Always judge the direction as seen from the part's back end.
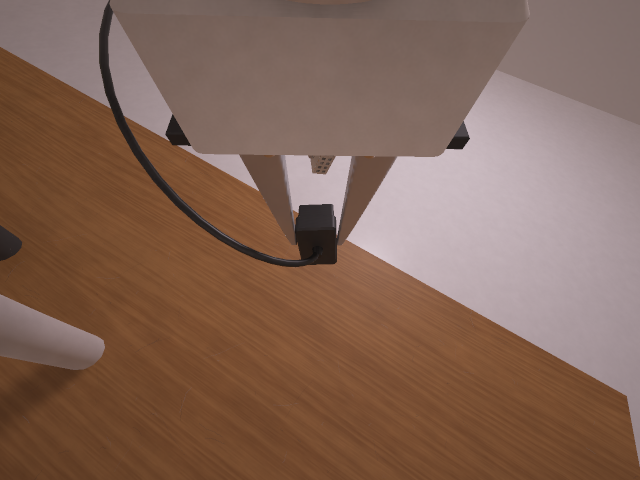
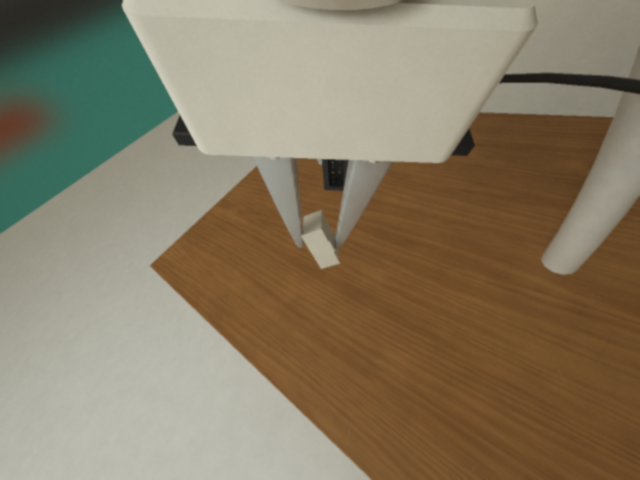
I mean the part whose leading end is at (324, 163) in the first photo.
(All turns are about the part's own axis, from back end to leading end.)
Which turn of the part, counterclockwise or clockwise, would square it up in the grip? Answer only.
clockwise
